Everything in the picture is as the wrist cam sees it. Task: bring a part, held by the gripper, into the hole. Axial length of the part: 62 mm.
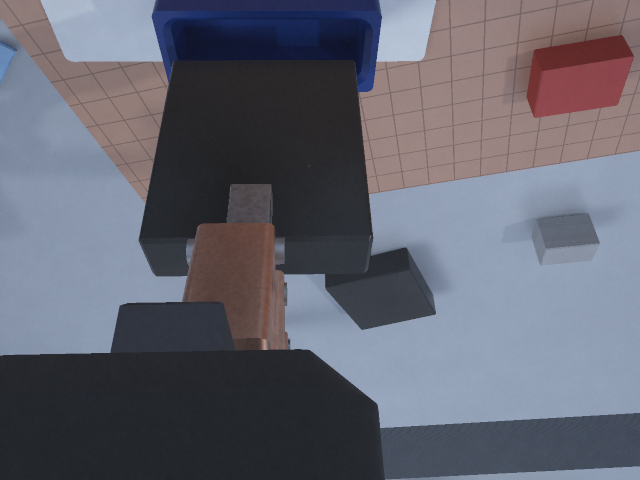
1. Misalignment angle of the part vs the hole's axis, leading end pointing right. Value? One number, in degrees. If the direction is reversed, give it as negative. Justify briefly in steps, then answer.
Leading end at [265, 80]
30 mm back along its center line: [262, 156]
If it were straight, that would be at [262, 156]
The difference has a component of 0.1 px right
At about 3.88 px/mm, that's 0.1 / 3.88 = 0.0 mm
Its tail end leans asin(0.0 / 30) = 0° that way
Answer: 0
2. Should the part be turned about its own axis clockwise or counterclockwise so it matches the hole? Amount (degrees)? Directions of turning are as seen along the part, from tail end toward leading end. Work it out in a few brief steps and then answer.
Across its leading end, its midline runs from [180, 80] to [350, 80]
Matched to the hole, that would run from [180, 80] to [350, 80]
So it's rolled about 0°
Answer: 0 degrees
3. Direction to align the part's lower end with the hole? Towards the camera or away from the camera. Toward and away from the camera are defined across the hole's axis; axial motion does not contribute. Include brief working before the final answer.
Leading end at [265, 80], hole at [270, 54]
Gap along the axis ≈ 9.0 mm
Pushed straight in, it lands at [266, 60]
Its miss has a component of 6.4 px away from the camera
Scale that way ≈ 2.81 px/mm
Offset = 6.4 / 2.81 = 2.3 mm
Answer: Towards
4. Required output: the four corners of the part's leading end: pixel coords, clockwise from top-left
[176, 61], [351, 60], [348, 98], [185, 99]
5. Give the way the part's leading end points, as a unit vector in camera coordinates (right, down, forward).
[-0.03, -0.82, 0.57]
